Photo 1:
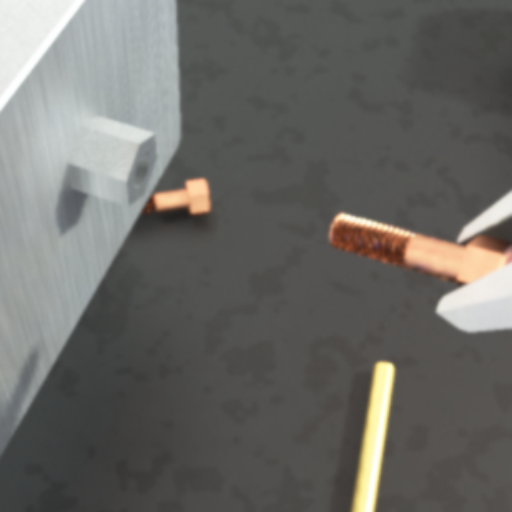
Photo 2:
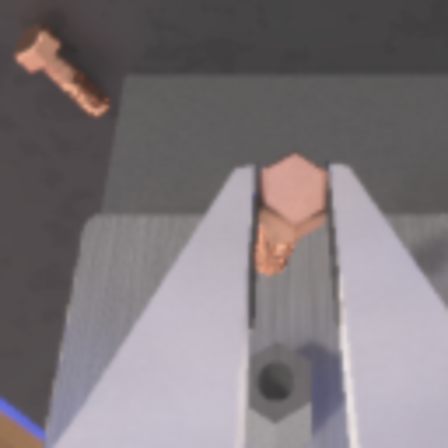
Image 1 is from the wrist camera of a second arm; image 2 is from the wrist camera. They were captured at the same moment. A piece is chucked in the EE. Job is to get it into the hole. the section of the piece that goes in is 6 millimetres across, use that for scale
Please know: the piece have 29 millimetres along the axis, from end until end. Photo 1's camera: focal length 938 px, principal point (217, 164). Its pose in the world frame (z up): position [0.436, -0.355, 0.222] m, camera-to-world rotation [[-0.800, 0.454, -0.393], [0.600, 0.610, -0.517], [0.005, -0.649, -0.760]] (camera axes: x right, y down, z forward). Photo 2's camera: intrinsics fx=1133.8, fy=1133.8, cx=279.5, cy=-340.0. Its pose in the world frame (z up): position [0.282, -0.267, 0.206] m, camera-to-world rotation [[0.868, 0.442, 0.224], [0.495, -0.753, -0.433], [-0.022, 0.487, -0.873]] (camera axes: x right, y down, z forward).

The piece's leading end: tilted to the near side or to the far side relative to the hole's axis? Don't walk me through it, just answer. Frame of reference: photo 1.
far side
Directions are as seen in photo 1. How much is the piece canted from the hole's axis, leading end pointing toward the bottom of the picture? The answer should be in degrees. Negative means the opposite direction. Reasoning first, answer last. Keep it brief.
Leading end at (337, 230)
20 mm back along its center line: (451, 262)
If it were straight, that would be at (455, 267)
The difference has a component of 3.8 px toward the top of the picture
At about 6.27 px/mm, that's 3.8 / 6.27 = 0.6 mm
Its tail end leans asin(0.6 / 20) = 2° that way, so its leading end points toward the bottom of the picture
=> 2
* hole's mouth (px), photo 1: (142, 169)
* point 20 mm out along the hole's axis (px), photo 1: (247, 203)
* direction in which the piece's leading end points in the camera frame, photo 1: [-0.82, -0.21, 0.53]
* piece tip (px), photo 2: (269, 255)
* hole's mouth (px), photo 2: (276, 381)
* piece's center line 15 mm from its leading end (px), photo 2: (282, 222)
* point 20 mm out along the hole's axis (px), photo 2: (272, 313)
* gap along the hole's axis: 36.0 mm
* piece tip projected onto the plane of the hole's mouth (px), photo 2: (276, 382)
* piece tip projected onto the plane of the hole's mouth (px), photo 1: (142, 169)
